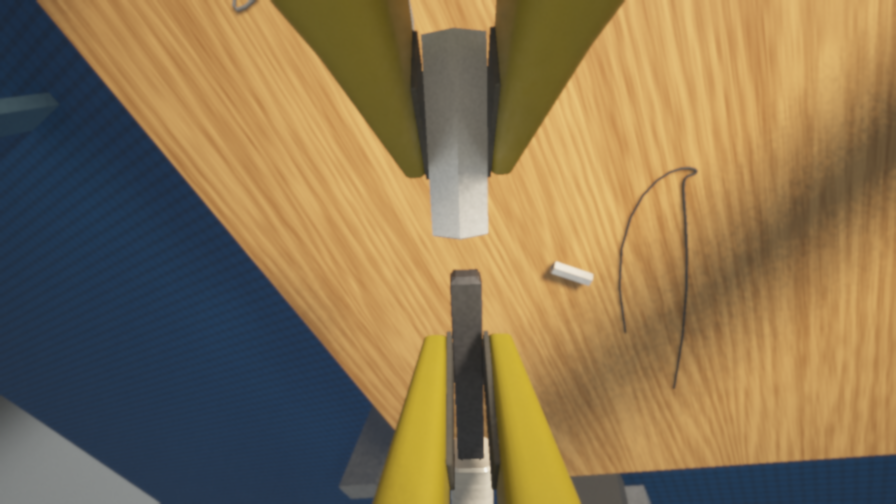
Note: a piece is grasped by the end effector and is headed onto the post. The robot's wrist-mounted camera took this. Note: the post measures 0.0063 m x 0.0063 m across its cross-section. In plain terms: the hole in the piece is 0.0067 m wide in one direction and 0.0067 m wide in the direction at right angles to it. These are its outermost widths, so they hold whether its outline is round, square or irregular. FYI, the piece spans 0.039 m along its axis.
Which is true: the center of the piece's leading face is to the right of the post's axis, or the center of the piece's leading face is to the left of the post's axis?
left

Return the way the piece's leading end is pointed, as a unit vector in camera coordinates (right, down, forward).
[0.04, 0.94, 0.33]

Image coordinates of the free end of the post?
(465, 272)

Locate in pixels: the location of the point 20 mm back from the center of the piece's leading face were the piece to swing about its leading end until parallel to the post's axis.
(456, 139)

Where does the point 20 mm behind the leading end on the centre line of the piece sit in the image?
(457, 139)

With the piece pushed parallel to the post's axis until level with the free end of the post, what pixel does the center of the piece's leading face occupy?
(460, 254)

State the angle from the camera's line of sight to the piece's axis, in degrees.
74.9

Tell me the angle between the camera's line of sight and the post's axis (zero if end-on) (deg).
68.3

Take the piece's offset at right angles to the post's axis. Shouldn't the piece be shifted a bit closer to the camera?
Yes

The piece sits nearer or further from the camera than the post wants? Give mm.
Further, 11.7 mm.

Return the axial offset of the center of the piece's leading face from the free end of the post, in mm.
5.6

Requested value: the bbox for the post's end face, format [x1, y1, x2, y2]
[452, 267, 479, 278]
